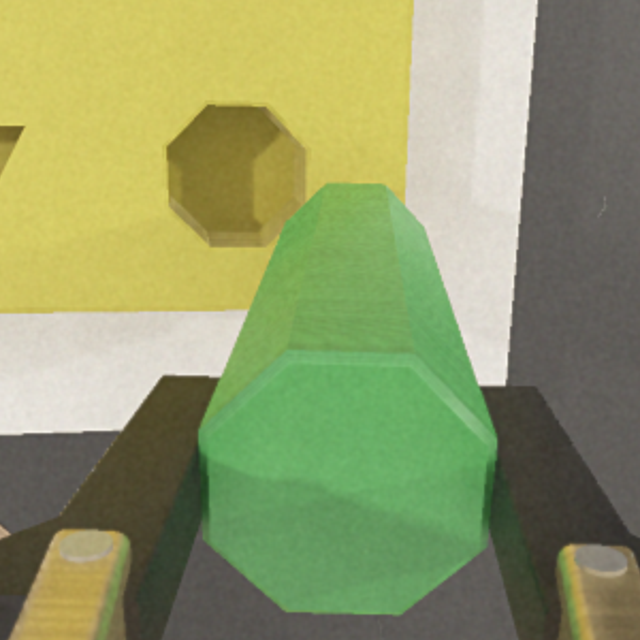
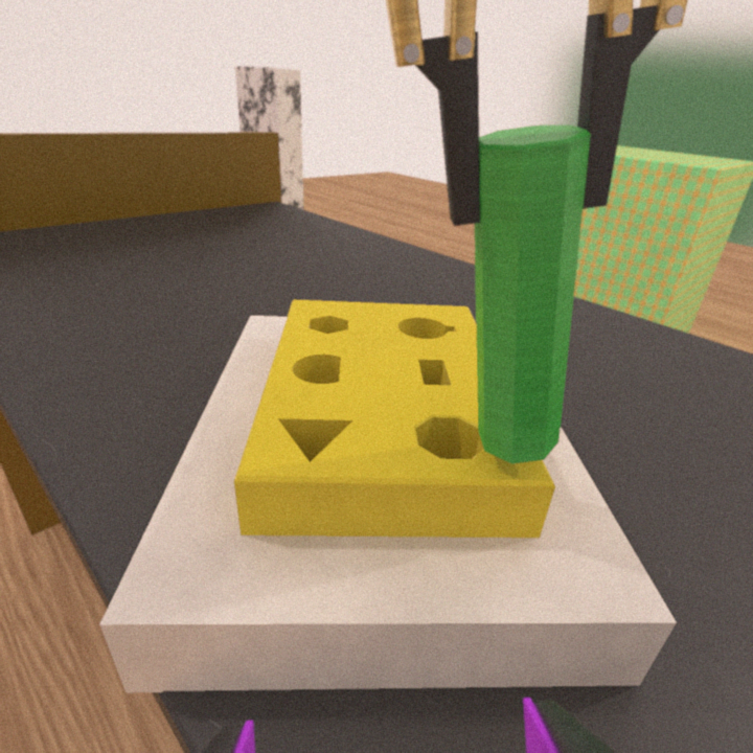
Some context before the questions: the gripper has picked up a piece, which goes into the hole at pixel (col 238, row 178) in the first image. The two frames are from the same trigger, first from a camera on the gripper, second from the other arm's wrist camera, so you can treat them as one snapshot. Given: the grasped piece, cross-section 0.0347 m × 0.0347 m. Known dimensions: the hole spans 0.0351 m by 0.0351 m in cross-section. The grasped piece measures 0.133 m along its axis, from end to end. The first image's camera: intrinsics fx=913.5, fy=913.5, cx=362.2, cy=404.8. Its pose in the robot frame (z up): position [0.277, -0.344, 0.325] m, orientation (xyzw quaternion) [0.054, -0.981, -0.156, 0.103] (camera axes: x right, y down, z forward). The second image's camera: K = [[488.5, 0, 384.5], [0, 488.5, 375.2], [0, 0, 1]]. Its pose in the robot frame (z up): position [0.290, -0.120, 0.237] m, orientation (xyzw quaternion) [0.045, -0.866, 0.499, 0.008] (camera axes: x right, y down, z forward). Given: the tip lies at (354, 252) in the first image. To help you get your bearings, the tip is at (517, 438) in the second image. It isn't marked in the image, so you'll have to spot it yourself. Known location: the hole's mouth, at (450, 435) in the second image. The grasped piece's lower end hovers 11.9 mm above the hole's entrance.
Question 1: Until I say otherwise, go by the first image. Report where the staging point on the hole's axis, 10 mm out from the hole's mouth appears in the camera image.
(240, 182)

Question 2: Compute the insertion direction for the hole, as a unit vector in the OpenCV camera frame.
[-0.19, -0.32, 0.93]

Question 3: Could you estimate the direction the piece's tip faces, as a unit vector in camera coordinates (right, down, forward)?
[0.00, -0.37, 0.93]

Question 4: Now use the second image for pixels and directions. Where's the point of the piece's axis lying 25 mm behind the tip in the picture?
(519, 396)

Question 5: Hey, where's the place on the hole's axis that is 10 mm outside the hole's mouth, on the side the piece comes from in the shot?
(453, 419)

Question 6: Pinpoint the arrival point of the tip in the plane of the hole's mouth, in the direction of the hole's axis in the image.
(512, 457)

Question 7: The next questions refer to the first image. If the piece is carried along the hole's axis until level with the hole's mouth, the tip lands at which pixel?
(346, 245)

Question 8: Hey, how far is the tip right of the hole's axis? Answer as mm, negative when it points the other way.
+27.7

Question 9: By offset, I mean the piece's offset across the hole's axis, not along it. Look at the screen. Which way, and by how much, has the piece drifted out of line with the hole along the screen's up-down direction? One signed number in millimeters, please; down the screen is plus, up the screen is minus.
+17.6 mm

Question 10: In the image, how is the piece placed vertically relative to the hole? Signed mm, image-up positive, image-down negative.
-17.6 mm

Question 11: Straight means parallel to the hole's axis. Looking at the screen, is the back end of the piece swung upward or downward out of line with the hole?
downward
